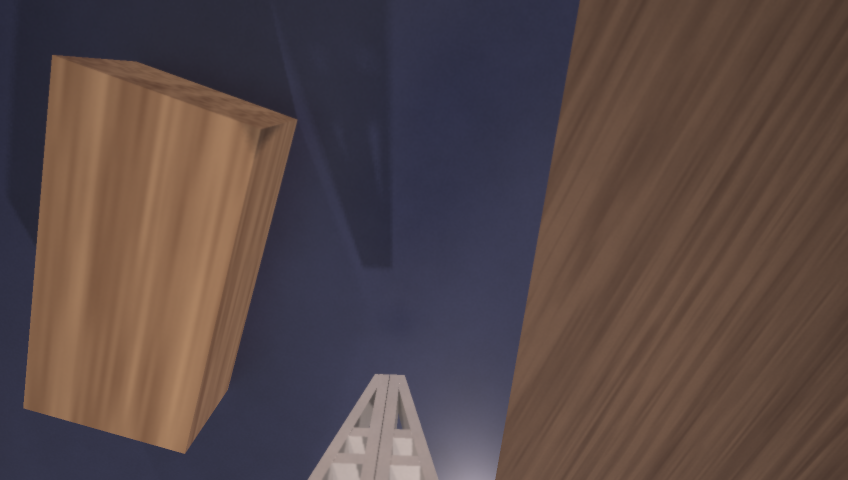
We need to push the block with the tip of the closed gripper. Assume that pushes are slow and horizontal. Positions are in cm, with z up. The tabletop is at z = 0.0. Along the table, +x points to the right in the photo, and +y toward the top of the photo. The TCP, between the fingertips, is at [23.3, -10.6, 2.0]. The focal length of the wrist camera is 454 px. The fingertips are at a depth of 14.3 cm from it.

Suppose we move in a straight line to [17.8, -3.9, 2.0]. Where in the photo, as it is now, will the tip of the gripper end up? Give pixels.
[178, 175]

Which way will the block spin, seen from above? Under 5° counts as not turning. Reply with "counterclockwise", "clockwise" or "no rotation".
counterclockwise

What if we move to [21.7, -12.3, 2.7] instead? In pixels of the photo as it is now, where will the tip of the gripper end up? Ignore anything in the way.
[338, 444]

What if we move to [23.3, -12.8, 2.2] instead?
[390, 445]

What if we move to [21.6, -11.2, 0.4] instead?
[343, 371]

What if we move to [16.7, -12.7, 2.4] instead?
[186, 446]
